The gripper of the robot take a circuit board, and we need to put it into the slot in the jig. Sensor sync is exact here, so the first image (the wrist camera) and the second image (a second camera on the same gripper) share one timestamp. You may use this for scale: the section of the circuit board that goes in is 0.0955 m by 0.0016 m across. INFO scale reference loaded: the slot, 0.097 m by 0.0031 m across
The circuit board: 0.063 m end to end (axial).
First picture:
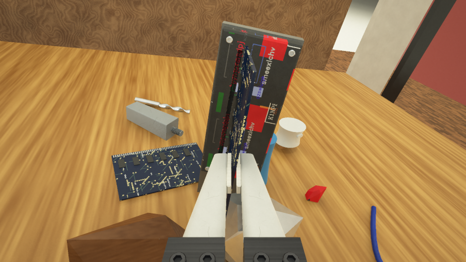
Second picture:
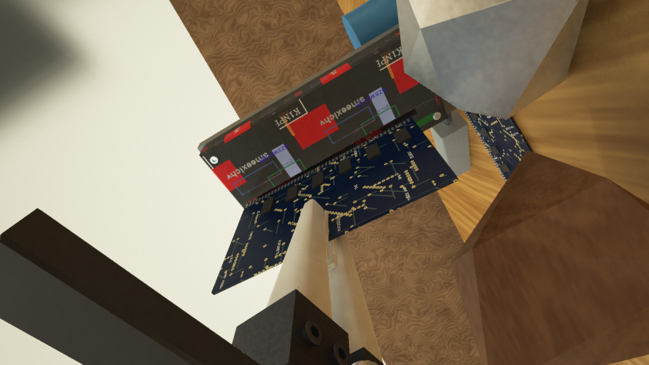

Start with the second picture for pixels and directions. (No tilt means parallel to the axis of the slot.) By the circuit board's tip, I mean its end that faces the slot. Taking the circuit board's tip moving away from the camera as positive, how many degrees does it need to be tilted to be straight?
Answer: -3.5°
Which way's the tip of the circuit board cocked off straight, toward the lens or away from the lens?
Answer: Away
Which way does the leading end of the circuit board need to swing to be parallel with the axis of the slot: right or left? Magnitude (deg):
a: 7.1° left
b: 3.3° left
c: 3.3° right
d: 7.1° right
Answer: a
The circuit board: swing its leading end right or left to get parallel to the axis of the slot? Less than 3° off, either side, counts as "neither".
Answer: Left
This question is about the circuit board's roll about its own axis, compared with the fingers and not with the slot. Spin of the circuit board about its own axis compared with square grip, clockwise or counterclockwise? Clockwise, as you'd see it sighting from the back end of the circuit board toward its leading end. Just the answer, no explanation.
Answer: Clockwise
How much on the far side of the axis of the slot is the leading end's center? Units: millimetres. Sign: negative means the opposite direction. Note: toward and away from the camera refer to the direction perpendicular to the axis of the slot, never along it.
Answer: -3.4
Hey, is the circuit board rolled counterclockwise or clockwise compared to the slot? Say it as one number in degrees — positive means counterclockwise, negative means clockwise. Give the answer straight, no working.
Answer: 1.3
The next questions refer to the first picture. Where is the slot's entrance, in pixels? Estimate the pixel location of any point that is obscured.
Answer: (227, 115)
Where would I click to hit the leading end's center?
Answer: (233, 116)
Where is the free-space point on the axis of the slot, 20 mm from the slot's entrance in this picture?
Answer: (224, 129)
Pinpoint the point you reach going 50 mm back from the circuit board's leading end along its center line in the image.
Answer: (233, 156)
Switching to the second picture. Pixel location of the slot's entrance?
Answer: (335, 156)
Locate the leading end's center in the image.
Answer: (323, 165)
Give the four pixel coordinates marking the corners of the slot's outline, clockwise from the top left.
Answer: (258, 196), (414, 108), (416, 113), (261, 200)
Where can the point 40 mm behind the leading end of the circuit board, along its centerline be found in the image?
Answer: (323, 206)
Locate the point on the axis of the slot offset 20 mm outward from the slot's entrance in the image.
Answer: (342, 173)
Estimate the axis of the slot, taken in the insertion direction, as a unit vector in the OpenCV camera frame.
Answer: [-0.14, -0.47, 0.87]
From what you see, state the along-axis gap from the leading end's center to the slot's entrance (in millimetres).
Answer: 12.0 mm
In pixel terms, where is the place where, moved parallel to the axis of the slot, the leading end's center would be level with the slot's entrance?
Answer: (320, 155)
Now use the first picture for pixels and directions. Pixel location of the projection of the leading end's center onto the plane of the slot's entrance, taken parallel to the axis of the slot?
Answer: (235, 108)
